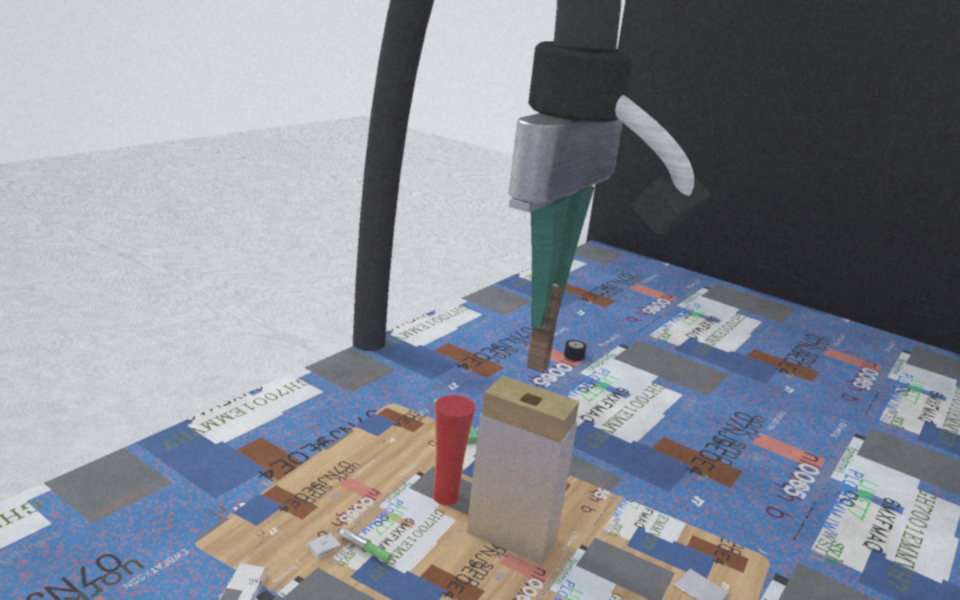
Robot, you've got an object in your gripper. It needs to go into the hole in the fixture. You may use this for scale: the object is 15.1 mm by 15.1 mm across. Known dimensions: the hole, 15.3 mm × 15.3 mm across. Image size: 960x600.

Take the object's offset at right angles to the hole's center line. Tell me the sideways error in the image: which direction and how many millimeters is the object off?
Right, 1.3 mm
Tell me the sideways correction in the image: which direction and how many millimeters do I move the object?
Left, 1.3 mm
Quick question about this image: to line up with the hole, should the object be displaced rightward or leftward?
It should be displaced leftward.
